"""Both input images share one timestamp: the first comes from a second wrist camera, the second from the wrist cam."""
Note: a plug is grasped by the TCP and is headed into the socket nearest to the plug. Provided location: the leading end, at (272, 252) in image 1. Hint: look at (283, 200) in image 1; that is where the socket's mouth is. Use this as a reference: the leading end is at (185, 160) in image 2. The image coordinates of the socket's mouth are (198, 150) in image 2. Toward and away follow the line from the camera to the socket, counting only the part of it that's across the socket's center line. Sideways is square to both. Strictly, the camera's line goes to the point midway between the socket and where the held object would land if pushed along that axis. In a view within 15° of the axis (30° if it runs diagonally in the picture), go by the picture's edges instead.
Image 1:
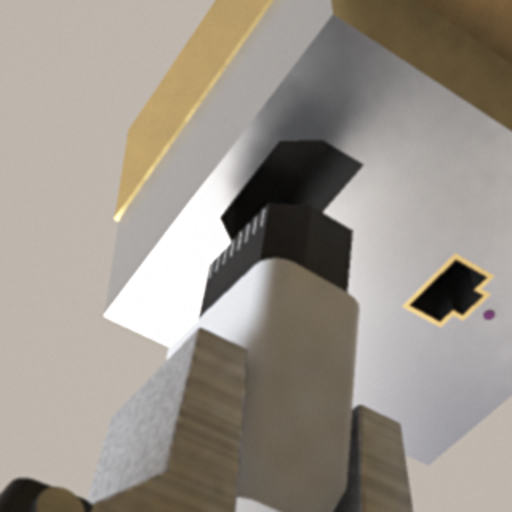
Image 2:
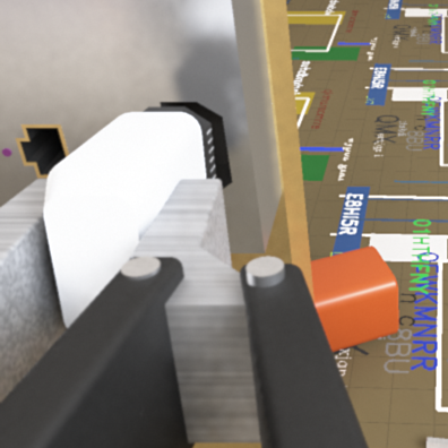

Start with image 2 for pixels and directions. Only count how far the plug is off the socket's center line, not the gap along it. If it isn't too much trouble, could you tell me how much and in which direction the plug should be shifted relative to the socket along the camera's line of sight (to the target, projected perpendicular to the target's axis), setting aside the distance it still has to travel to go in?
2.7 mm away from the camera
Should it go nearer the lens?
No
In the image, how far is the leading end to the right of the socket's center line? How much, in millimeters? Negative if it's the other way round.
-1.5
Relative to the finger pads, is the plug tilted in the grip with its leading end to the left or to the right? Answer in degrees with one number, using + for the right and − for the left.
-1.8
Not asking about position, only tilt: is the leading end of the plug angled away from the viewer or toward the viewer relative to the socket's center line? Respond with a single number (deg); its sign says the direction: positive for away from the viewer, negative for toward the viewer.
10.0
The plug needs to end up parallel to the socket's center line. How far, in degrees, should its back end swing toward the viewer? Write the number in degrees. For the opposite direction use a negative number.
-10.0
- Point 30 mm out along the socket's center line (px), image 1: (289, 331)
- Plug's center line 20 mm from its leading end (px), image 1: (256, 357)
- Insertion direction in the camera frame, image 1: [-0.02, -0.68, 0.73]
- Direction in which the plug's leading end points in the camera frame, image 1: [0.11, -0.77, 0.63]
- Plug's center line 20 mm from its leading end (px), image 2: (157, 196)
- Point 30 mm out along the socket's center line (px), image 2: (159, 227)
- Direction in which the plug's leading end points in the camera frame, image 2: [-0.03, -0.34, 0.94]
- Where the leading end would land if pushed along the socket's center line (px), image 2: (197, 138)
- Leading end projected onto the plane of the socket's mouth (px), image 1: (271, 213)
